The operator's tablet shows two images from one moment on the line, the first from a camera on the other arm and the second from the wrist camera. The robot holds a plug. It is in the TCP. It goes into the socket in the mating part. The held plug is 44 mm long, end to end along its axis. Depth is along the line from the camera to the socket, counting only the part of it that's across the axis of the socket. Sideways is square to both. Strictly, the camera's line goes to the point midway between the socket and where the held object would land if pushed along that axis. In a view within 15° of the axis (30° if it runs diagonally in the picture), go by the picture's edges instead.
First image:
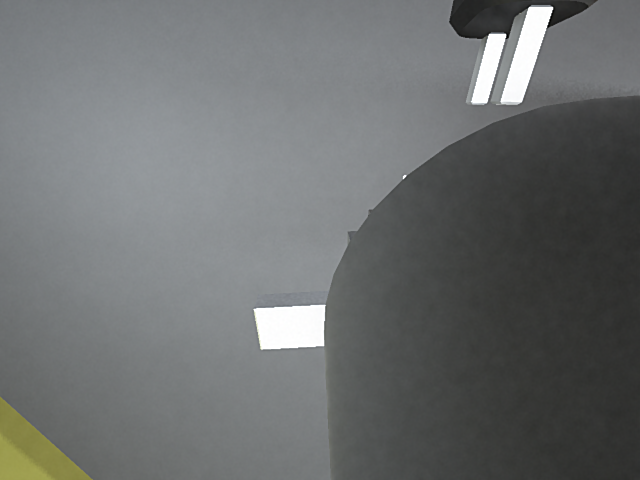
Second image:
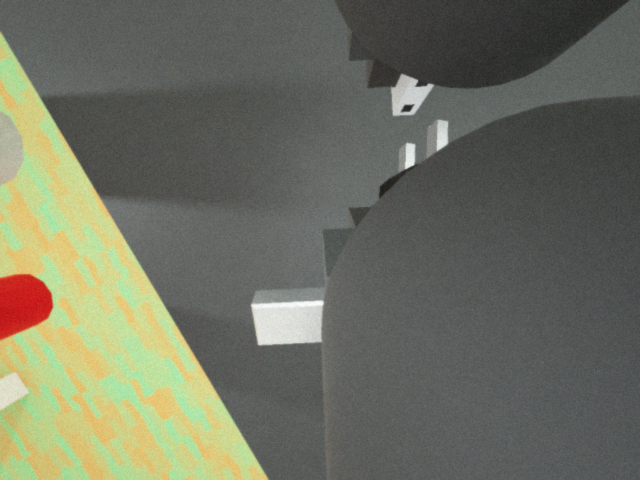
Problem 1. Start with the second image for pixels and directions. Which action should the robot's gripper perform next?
Swing the plug's rear end 5.1 deg right, pivoting on its leading end. Twist it 11.2 deg counterclockwise, as seen from its rear end. Shift the plug 1.4 mm left and 17.0 mm away from the camera. Then push it straight in.
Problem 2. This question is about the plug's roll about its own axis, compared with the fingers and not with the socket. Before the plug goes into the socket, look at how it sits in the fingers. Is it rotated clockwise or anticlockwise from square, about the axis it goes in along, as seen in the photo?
It's rotated clockwise from square.
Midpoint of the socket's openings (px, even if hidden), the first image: (432, 187)
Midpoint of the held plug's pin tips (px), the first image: (487, 104)
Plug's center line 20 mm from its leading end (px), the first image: (516, 4)
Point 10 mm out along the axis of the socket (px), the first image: (436, 157)
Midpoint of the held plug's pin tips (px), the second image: (420, 135)
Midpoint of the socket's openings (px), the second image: (414, 96)
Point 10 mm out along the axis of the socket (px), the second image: (416, 116)
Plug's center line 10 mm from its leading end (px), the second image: (419, 159)
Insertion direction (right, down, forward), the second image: [-0.04, -1.00, 0.05]
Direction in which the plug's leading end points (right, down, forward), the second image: [0.05, -1.00, 0.05]
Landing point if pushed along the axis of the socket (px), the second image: (416, 73)
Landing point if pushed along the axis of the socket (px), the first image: (468, 201)
